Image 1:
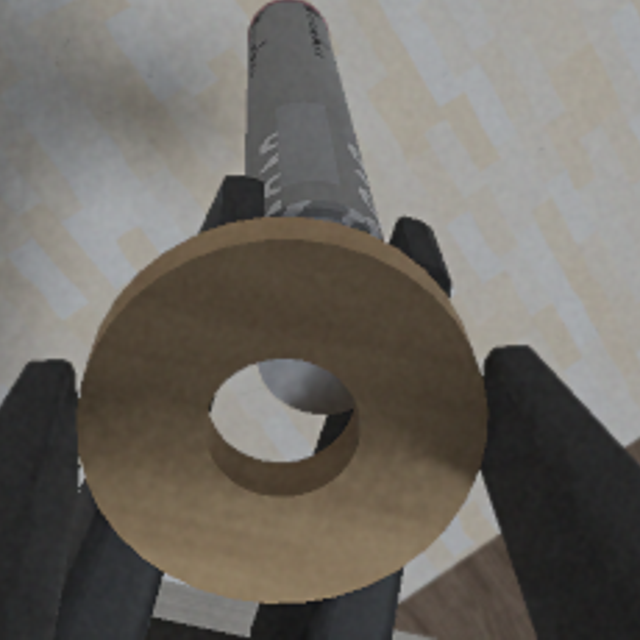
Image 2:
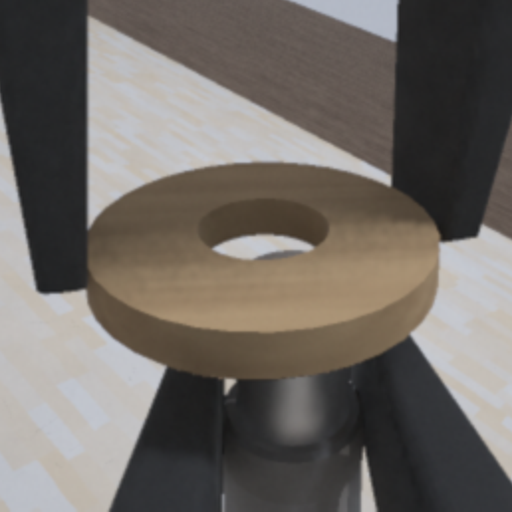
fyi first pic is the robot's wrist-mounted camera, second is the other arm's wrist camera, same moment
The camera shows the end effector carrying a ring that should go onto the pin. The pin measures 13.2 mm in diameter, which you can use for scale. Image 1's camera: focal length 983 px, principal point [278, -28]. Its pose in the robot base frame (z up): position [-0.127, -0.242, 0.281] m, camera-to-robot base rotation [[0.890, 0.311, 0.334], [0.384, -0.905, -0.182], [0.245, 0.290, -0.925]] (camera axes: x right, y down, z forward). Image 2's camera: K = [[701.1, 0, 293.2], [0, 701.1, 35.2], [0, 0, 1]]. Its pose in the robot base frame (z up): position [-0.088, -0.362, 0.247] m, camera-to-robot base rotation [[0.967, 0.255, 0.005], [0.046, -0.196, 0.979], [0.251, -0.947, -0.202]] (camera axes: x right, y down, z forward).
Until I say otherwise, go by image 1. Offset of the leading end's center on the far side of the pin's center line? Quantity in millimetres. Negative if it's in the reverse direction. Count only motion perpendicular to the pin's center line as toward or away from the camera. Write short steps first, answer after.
Image 1: leading end at [281, 396], pin at [325, 353]
Image 2: leading end at [263, 266], pin at [294, 279]
Let g be the gap along the axis, d the offset away from image 1's camera, and s the offset to the right in image 1
s ≈ -4.4 mm
In image 1 it looks 3.2 mm out along the axis: 0.55 g + 0.83 d + 0.03 s = 3.2
In image 2 it looks 1.3 mm out along the axis: 0.86 g - 0.46 d + 0.21 s = 1.3
Solving: g = 3.5 mm, d = 1.7 mm
Final answer: 1.7
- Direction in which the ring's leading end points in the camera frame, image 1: [-0.02, -0.21, 0.98]
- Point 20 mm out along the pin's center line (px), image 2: [296, 108]
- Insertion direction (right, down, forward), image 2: [-0.01, 0.98, 0.20]
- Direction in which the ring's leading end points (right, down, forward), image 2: [-0.01, 0.98, 0.20]
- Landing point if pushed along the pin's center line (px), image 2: [263, 296]
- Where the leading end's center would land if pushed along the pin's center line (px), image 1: [280, 373]
